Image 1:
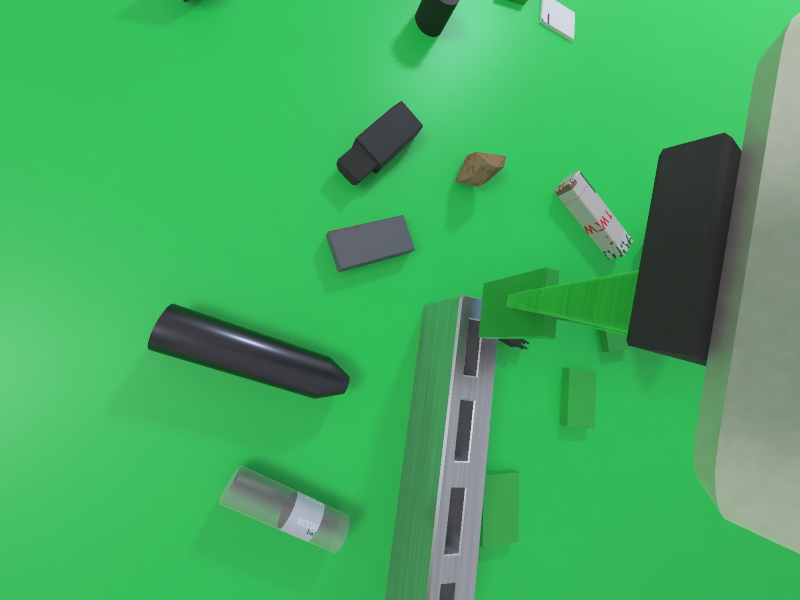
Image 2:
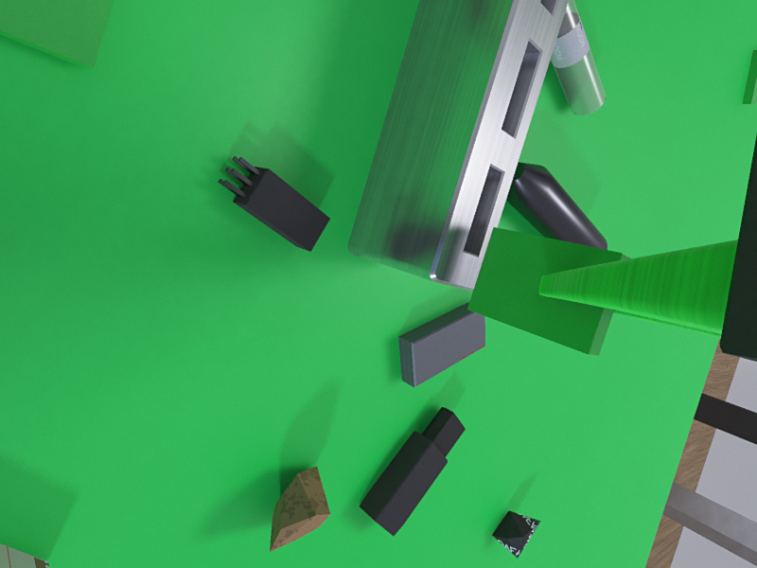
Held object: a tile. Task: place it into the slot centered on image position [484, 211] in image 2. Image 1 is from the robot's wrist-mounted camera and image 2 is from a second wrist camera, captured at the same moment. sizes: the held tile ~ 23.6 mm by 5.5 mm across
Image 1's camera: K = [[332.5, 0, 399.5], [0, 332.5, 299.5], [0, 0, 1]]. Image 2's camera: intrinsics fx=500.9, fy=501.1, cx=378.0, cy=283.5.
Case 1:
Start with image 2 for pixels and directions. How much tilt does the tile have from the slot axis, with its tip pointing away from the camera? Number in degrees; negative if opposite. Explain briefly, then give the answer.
Tip at (485, 270)
10 mm back along its center line: (515, 278)
If it were straight, that would be at (515, 278)
The difference has a component of 0.3 px towards the camera
At about 2.13 px/mm, that's 0.3 / 2.13 = 0.1 mm
Its back end leans asin(0.1 / 10) = 1° that way, so its tip points away from the camera
Final answer: 1

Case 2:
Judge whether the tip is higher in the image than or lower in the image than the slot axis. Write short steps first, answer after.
Tip at (485, 270), slot at (484, 211)
Gap along the axis ≈ 6.6 mm
Pushed straight in, it lands at (467, 265)
Its miss has a component of 56.1 px down in the image
Scale that way ≈ 3.53 px/mm
Offset = 56.1 / 3.53 = 15.9 mm
Final answer: lower

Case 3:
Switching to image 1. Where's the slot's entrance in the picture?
(473, 347)

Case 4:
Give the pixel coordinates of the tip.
(486, 311)

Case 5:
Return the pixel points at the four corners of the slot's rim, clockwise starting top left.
(469, 318), (482, 321), (476, 376), (463, 374)

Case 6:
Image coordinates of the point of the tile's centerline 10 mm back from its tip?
(501, 309)

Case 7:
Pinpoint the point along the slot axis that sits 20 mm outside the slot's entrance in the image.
(502, 348)

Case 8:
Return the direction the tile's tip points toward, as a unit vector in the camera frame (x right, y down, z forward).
[-0.38, 0.11, 0.92]

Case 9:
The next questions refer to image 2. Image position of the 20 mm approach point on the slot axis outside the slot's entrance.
(546, 222)

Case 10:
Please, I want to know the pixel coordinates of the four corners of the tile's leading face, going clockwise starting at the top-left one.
(492, 226), (504, 231), (478, 312), (466, 309)

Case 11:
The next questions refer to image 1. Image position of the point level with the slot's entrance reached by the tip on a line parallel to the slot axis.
(477, 312)

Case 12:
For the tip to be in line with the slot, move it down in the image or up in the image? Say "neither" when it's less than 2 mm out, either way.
down

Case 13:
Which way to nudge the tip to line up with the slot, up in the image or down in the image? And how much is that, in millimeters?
down, 15.6 mm
